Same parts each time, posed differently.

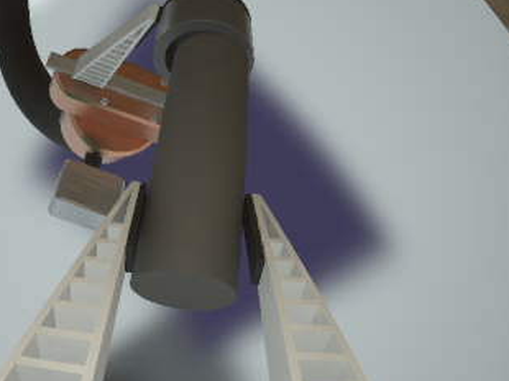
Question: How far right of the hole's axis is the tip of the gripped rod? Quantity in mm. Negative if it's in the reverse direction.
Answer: 3
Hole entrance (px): (203, 60)
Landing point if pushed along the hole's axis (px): (211, 59)
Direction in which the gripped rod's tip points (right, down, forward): [0.16, -0.86, 0.49]

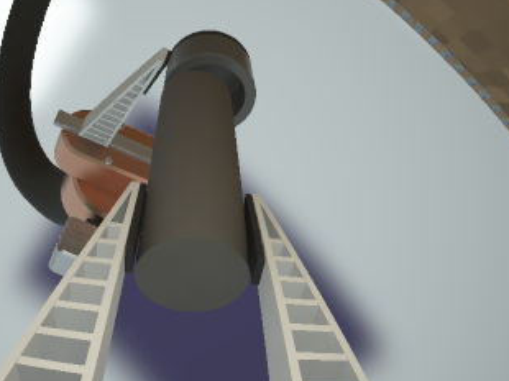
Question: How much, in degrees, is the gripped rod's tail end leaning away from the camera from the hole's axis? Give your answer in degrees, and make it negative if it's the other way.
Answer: -3.1
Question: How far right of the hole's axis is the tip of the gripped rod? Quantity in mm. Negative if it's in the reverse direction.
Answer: -6
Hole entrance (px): (209, 95)
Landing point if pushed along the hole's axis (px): (196, 94)
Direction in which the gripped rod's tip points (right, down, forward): [0.09, -0.68, 0.73]

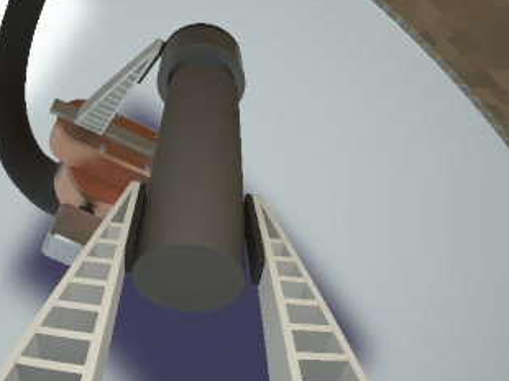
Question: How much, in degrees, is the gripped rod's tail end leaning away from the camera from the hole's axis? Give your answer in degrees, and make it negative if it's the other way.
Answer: -0.2
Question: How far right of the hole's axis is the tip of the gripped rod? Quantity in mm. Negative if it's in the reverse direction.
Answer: 1
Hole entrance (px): (201, 84)
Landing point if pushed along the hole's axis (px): (203, 75)
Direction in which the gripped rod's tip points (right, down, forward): [0.12, -0.71, 0.69]

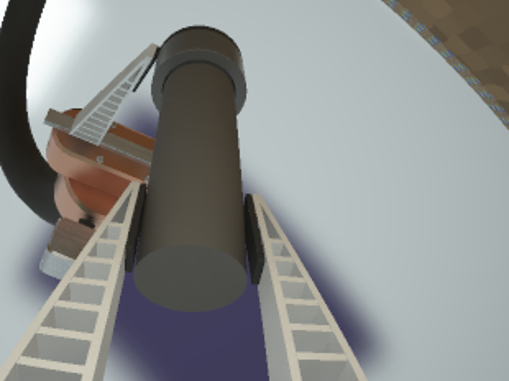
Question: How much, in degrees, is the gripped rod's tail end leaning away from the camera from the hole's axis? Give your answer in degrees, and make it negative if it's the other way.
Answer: 0.0
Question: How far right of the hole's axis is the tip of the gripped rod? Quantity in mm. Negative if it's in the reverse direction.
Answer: 0
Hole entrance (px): (198, 92)
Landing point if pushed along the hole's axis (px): (198, 92)
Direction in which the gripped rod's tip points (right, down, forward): [0.10, -0.71, 0.69]

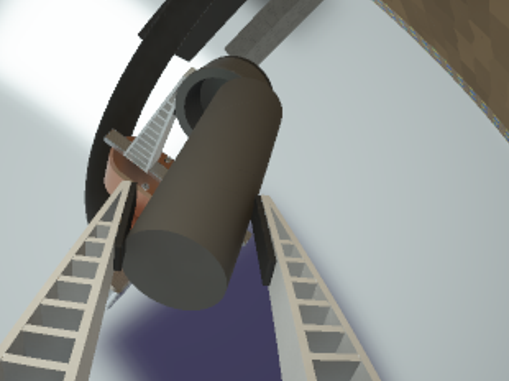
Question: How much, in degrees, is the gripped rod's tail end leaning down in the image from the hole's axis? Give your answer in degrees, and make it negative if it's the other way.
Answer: 8.3
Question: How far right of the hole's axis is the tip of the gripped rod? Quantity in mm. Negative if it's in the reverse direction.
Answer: 14
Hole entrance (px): (216, 111)
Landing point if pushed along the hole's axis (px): (249, 107)
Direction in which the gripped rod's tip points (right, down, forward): [0.37, -0.62, 0.69]
